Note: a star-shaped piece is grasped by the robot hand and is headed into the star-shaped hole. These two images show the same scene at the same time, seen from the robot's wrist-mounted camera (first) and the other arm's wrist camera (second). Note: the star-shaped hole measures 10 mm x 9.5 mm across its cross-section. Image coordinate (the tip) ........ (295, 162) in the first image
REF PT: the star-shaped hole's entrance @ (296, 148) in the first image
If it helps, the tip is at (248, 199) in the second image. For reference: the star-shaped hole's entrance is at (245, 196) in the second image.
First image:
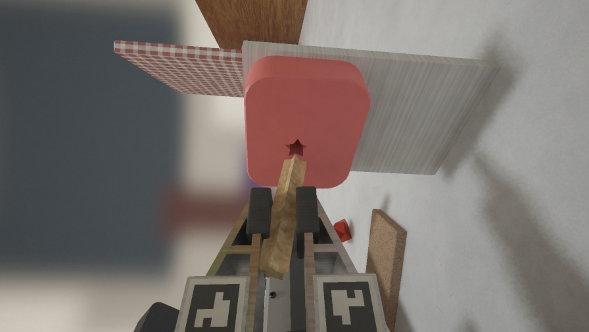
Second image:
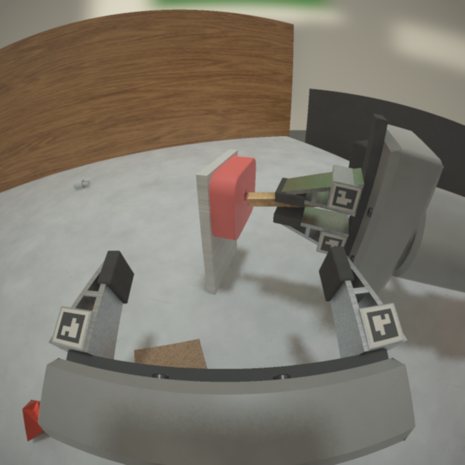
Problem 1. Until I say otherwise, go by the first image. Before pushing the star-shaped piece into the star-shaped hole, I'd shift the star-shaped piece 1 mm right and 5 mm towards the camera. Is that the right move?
Not yet. Tilt the star-shaped piece's rear end 9 deg right, pivoting on its tip. Turn it 5 deg clockwise, as seen from its rear end. Then make that move, and push it straight in.
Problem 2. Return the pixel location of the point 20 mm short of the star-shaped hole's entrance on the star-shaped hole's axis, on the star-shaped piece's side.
(298, 184)
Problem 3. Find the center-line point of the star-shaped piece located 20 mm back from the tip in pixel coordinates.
(288, 198)
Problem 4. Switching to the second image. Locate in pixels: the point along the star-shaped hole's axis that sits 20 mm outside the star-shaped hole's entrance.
(274, 200)
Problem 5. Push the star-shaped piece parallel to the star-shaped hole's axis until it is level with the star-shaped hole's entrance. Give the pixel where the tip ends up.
(243, 199)
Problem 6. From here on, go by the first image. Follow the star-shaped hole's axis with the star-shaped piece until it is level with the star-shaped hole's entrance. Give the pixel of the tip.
(295, 157)
